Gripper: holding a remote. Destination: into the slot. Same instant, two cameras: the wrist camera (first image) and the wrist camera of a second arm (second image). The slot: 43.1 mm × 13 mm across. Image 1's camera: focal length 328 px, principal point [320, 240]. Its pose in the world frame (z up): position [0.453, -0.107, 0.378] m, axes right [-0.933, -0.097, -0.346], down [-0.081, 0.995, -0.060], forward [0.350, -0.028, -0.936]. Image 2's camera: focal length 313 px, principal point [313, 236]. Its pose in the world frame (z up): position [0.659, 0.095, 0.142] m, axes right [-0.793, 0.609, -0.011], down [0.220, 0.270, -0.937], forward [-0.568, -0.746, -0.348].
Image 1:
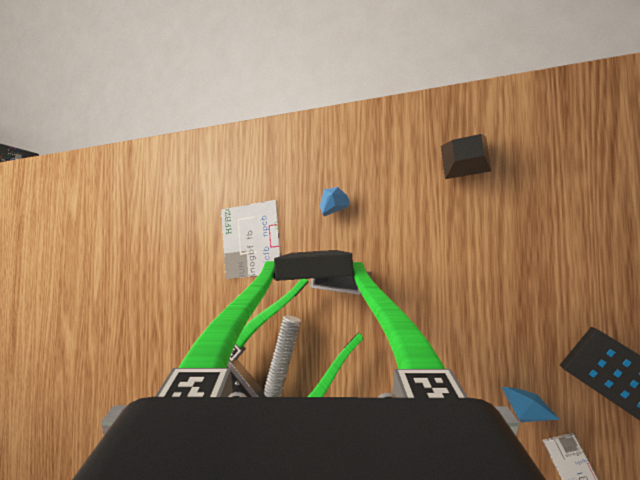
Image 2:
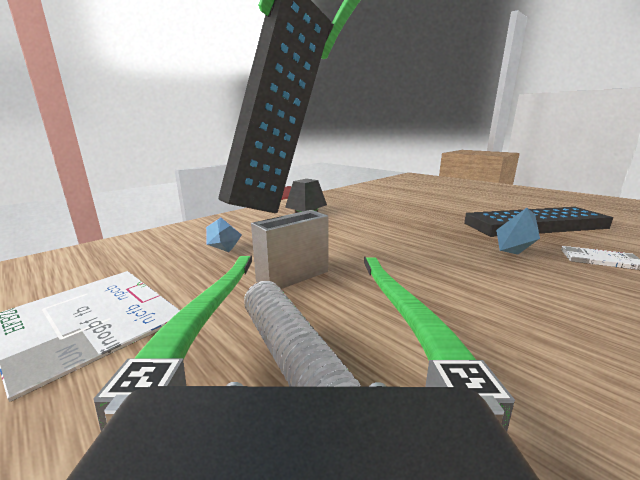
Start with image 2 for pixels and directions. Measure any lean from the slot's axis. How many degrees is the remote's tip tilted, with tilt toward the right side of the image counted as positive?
-18.8°
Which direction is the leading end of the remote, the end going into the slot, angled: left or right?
left
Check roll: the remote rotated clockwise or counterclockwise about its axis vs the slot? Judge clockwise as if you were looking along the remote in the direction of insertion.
Counterclockwise
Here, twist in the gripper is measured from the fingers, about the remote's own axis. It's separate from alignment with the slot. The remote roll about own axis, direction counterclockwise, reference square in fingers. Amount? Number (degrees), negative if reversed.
4.3
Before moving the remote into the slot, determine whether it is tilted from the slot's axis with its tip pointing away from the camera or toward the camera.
Toward
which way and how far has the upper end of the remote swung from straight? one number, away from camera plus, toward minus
+10.3°
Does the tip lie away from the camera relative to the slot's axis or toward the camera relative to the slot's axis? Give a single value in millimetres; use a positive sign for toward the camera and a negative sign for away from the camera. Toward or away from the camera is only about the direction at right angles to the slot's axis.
-7
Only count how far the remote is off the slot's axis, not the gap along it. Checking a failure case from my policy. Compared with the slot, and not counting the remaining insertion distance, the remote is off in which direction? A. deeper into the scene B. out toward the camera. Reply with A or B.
A
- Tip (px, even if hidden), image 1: [314, 257]
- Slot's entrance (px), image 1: [335, 280]
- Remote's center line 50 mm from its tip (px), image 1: [314, 259]
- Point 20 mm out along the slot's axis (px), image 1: [328, 281]
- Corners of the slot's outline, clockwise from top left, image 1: [315, 271], [358, 276], [356, 290], [313, 284]
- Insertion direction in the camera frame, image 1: [0.35, 0.06, 0.94]
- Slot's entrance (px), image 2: [290, 218]
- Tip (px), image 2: [249, 207]
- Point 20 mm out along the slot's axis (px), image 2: [289, 190]
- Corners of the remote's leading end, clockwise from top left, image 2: [219, 200], [266, 210], [275, 213], [228, 204]
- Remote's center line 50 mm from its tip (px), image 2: [268, 135]
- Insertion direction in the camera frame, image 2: [0.01, 0.94, 0.35]
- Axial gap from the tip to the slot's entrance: 8 mm
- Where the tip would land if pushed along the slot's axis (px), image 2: [250, 218]
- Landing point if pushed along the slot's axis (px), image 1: [317, 257]
